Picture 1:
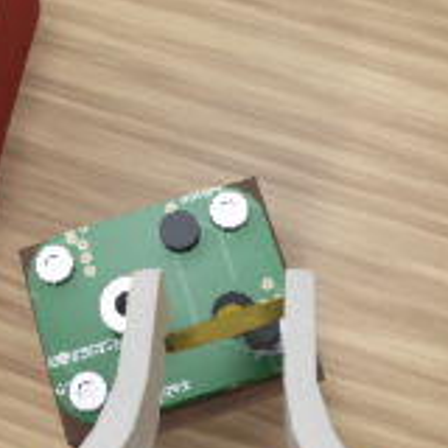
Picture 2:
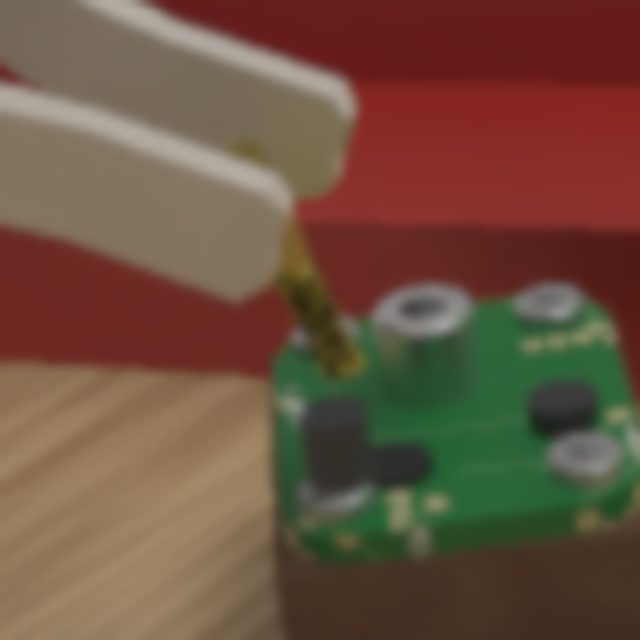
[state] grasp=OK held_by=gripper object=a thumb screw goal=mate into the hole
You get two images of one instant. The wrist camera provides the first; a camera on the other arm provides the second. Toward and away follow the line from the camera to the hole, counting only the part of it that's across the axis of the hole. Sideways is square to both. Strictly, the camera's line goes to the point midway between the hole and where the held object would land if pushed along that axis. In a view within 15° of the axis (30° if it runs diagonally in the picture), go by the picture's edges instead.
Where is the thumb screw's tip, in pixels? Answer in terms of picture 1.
(234, 316)
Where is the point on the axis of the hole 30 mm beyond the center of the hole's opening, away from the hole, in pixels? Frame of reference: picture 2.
(379, 10)
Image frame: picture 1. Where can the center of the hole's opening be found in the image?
(128, 303)
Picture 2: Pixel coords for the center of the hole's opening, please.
(421, 307)
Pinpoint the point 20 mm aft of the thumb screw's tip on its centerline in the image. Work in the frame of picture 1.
(222, 328)
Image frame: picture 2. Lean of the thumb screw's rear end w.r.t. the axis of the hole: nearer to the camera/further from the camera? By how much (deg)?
further, 7°
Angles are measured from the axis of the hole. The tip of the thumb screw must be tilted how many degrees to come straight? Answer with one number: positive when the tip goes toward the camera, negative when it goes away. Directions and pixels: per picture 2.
-7°
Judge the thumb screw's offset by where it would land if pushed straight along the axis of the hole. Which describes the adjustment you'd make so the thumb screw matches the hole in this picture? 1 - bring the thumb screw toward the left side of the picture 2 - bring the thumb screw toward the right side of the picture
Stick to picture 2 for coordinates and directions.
2
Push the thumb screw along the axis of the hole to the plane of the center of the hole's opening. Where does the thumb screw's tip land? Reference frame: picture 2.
(348, 393)
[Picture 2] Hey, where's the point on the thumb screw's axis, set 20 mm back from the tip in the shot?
(244, 177)
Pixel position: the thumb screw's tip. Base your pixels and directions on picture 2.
(345, 370)
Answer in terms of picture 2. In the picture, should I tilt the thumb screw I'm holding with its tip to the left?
Yes
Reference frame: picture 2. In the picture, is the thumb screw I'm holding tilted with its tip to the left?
No
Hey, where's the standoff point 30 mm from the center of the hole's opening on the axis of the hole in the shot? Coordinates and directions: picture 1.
(88, 240)
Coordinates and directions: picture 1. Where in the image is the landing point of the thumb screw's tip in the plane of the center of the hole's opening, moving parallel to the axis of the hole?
(234, 320)
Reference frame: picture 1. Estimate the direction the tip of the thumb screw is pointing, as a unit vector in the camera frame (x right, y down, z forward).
[0.01, 0.07, 1.00]
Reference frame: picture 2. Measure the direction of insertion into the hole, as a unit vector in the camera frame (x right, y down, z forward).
[0.15, 0.89, 0.42]
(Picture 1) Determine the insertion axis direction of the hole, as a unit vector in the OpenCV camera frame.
[0.00, 0.39, 0.92]
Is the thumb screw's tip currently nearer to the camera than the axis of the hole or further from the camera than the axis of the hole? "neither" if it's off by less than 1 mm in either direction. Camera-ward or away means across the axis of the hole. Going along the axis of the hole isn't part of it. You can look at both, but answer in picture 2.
nearer
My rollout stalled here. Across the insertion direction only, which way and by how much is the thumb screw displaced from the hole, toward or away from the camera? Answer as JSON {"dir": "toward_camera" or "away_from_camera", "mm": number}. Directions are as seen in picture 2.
{"dir": "toward_camera", "mm": 14.9}
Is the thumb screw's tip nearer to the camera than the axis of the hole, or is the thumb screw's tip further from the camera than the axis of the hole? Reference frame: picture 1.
nearer
